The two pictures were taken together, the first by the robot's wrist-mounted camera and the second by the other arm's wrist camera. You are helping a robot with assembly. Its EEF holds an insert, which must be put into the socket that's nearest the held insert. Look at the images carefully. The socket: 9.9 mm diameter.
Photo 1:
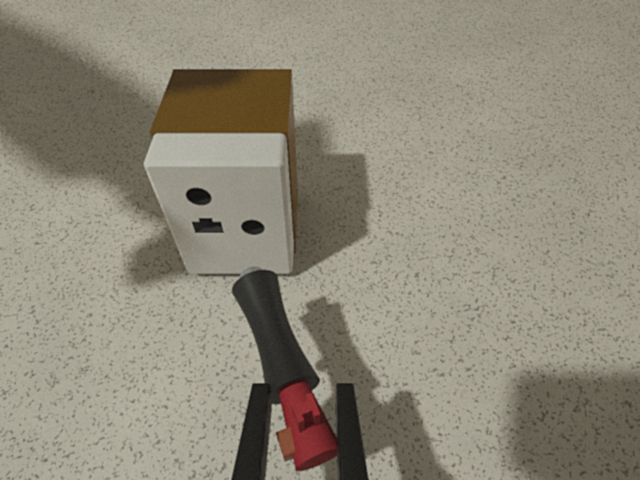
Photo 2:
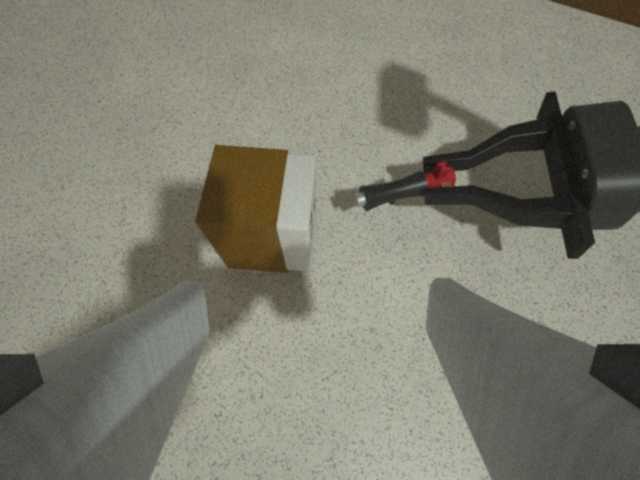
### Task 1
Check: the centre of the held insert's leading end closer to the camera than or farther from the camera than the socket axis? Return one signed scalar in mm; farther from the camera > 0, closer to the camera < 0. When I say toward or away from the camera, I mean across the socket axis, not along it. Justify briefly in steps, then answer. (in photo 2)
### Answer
Photo 2: tip at (355, 200), socket at (314, 204)
Photo 1: tip at (251, 273), socket at (252, 227)
Let g be the gap along the axis, d the offset away from photo 2's camera, and s the offset downward in photo 2
s ≈ -4.8 mm
In photo 2 it looks 27.1 mm out along the axis: 1.0 g + 0.05 d = 27.1
In photo 1 it looks 1.4 mm across the axis (right is positive): 0.66 d - 0.75 s = 1.4
Solving: g = 27.3 mm, d = -3.3 mm
Answer: -3.3

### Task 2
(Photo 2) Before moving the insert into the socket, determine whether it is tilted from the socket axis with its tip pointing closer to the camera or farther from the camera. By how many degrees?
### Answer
11 degrees closer

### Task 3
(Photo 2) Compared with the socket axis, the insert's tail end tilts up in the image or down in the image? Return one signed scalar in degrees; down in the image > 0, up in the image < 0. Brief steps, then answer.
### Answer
Tip at (355, 200)
50 mm back along its center line: (425, 182)
If it were straight, that would be at (432, 206)
The difference has a component of 24.0 px up in the image
At about 1.52 px/mm, that's 24.0 / 1.52 = 15.8 mm
Its tail end leans asin(15.8 / 50) = 18° that way, so its tip points down in the image
Answer: -18
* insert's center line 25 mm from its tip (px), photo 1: (271, 330)
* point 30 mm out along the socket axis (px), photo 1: (245, 287)
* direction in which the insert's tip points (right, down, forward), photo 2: [-0.96, 0.26, -0.12]
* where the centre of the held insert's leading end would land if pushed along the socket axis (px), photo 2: (314, 197)
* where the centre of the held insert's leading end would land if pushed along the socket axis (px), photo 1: (257, 219)

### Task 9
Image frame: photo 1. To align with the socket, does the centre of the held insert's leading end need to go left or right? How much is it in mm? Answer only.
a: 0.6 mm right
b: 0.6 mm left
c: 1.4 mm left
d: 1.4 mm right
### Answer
c

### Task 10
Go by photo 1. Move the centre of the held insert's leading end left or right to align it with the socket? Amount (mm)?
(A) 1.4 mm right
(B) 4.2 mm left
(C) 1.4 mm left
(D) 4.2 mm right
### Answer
C
